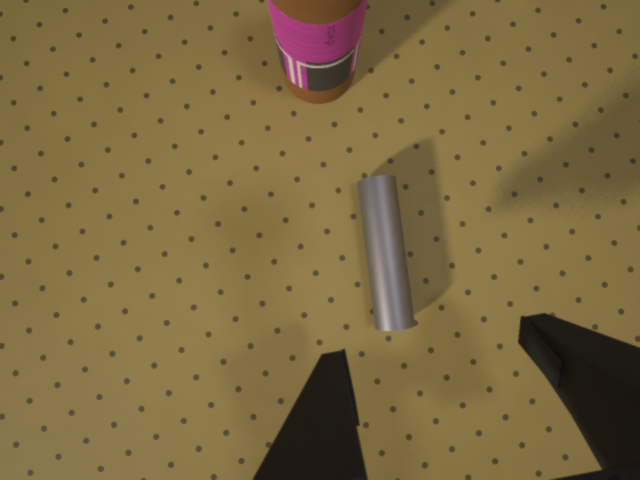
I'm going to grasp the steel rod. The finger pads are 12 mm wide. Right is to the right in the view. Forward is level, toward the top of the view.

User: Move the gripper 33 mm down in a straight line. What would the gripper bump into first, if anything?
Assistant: Nothing
